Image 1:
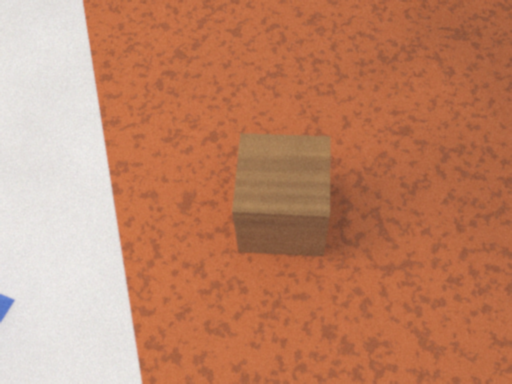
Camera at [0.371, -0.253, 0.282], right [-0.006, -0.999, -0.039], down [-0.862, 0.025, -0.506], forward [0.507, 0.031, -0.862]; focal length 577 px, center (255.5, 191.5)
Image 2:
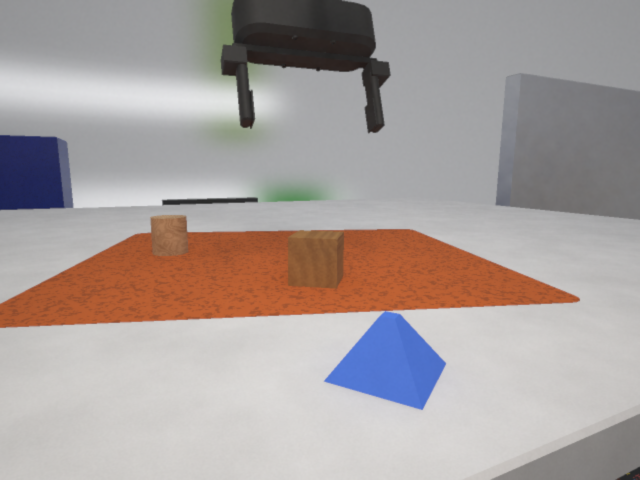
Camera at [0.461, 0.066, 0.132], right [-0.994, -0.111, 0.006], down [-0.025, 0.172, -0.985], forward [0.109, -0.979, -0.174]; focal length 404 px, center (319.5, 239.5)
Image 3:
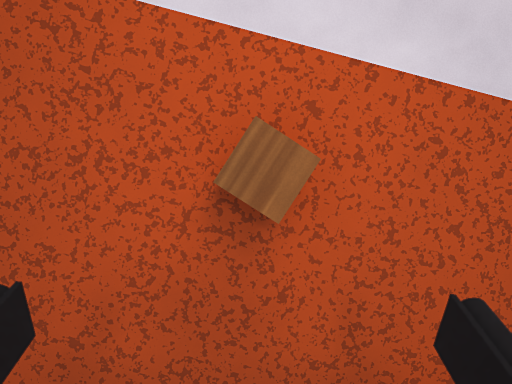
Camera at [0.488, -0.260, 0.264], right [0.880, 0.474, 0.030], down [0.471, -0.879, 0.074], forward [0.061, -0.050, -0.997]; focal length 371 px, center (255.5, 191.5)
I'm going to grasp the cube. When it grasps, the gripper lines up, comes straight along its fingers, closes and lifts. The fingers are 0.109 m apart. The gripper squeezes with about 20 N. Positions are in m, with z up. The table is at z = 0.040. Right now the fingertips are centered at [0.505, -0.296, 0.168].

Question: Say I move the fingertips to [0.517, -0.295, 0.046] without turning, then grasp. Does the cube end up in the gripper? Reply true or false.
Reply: false

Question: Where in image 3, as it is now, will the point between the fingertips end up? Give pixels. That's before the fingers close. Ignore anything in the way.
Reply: [260, 240]

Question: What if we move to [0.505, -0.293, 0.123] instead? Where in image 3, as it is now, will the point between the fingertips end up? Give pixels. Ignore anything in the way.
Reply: [244, 261]
